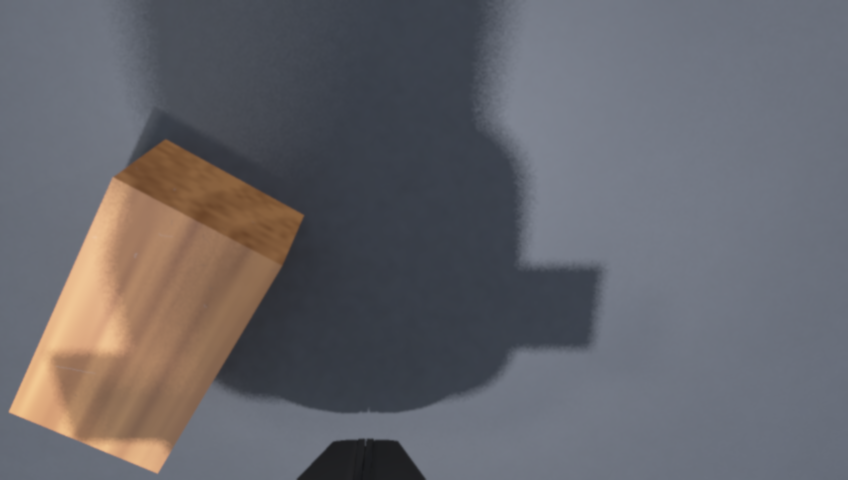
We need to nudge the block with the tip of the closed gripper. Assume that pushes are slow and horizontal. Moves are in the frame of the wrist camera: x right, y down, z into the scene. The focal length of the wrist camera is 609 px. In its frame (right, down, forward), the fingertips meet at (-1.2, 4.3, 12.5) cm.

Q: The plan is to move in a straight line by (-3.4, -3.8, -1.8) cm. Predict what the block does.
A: It slides, and turns counterclockwise by about 25° (seen from above).

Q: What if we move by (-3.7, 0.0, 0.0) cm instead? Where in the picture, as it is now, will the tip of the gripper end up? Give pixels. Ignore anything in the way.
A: (188, 448)

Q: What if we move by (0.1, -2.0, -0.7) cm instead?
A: (367, 356)
